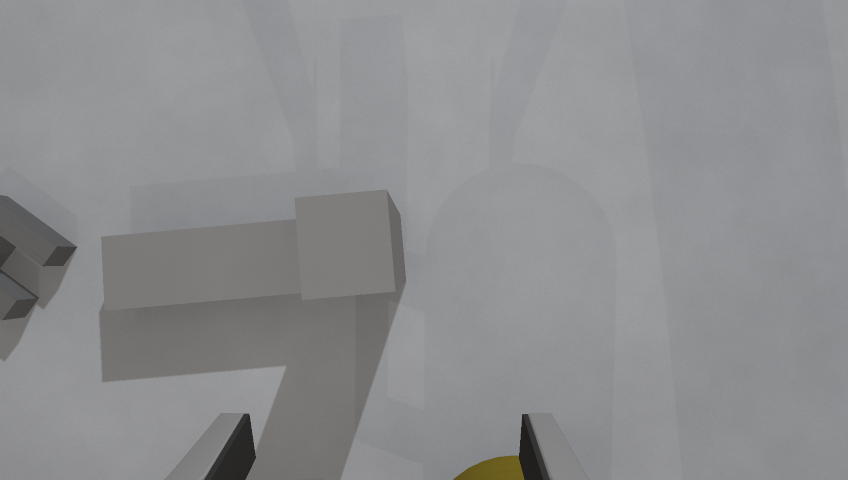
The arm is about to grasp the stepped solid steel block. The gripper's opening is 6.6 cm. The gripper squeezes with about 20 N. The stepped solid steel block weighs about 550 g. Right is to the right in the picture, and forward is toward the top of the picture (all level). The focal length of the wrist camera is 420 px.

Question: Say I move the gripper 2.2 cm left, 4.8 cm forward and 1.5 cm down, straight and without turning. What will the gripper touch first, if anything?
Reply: Nothing

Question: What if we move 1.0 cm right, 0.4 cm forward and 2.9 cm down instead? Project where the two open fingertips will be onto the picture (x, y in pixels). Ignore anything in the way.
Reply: [323, 384] and [531, 384]

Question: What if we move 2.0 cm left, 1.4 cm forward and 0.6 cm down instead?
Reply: [189, 372] and [439, 373]

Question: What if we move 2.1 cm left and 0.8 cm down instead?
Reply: [184, 423] and [432, 424]

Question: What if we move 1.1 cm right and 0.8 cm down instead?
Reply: [307, 423] and [554, 423]
